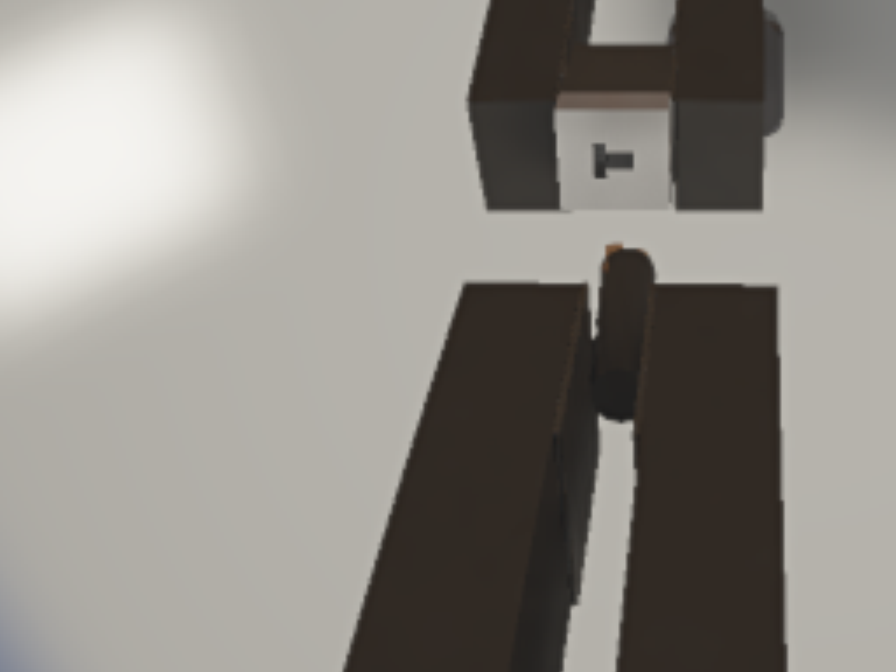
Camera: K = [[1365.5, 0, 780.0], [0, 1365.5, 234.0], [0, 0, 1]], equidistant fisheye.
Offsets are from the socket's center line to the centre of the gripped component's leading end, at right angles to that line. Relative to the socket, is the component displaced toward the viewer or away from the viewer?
Toward the viewer
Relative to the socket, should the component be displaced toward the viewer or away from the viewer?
Away from the viewer
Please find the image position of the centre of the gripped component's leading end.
[629, 254]
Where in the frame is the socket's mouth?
[613, 161]
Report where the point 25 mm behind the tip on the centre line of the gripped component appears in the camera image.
[621, 375]
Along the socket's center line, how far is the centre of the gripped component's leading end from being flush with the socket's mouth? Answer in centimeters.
2.52 cm
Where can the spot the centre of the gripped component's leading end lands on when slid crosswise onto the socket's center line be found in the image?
[596, 256]
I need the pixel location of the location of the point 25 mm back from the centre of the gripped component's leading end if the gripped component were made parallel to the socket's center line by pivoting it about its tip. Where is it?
[613, 375]
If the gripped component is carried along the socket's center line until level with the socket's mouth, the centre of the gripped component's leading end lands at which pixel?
[642, 159]
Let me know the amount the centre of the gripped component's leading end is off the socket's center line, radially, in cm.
0.41 cm
